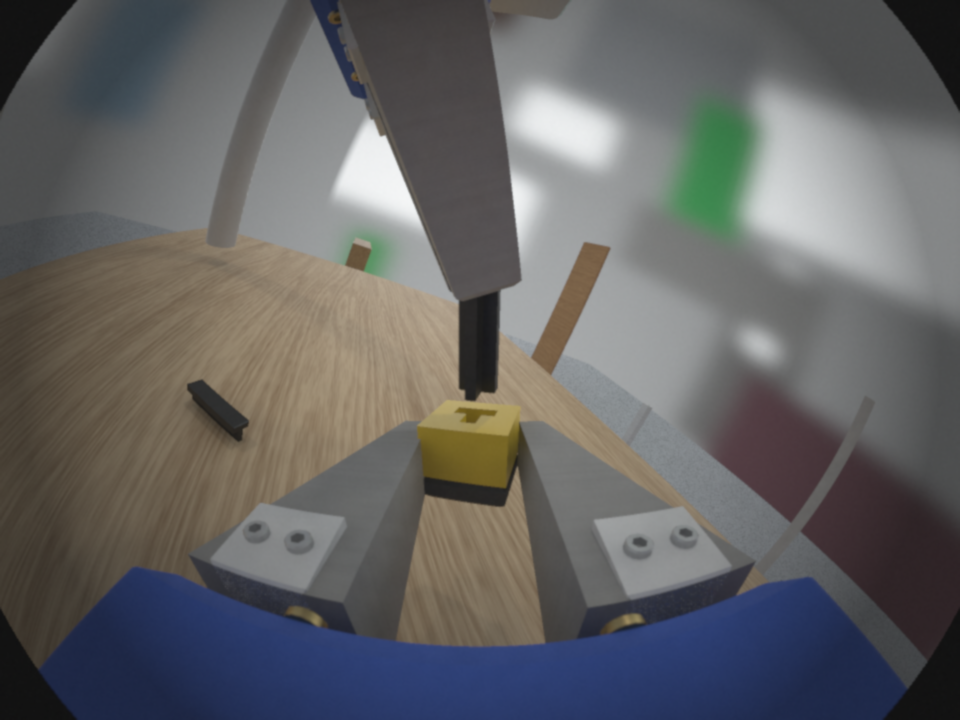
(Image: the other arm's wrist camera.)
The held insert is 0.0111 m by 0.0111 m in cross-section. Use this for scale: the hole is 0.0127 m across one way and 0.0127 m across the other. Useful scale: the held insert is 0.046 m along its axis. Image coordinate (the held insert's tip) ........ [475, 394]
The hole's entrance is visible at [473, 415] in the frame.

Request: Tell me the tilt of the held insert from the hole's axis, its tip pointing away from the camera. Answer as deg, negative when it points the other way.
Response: 6

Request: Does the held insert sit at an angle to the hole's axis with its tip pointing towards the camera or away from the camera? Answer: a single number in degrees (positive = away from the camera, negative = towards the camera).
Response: 6

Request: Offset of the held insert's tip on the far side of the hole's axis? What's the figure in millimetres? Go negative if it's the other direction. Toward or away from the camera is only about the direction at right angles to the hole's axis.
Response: -0.2

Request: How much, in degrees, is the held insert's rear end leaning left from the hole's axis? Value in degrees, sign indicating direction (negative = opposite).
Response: 0
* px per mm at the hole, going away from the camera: 1.1
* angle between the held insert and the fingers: 16°
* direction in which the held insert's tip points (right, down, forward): [-0.02, 0.96, 0.29]
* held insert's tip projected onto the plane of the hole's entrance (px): [475, 415]
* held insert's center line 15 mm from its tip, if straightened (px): [475, 343]
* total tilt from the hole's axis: 6°
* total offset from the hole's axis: 0.7 mm
